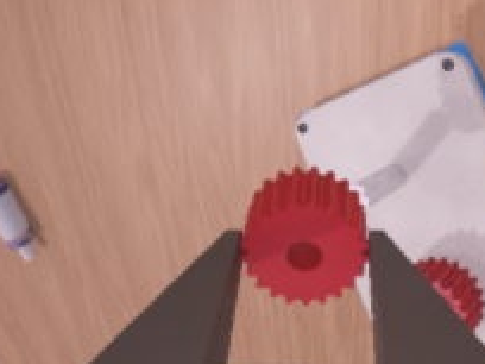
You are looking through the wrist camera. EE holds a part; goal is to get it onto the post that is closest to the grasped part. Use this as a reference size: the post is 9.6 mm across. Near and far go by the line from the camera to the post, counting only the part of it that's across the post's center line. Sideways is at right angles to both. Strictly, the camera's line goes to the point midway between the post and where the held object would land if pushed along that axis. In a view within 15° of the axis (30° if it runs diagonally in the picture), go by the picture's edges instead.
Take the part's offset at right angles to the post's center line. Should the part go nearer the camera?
Yes
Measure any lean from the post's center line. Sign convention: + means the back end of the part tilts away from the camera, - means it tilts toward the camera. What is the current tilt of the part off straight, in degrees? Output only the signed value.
-18.9
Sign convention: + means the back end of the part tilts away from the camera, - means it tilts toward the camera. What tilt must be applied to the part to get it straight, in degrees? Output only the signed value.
+18.9
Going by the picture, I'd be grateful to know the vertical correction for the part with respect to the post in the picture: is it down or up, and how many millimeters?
Down, 2.4 mm
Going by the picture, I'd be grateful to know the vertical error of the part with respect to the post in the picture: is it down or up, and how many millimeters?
Up, 2.4 mm
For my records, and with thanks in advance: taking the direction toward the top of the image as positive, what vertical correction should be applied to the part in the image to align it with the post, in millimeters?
-2.4 mm
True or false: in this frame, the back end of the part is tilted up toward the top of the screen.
False
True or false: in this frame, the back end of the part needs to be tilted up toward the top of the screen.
True
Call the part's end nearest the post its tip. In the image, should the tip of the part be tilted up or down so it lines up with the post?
down
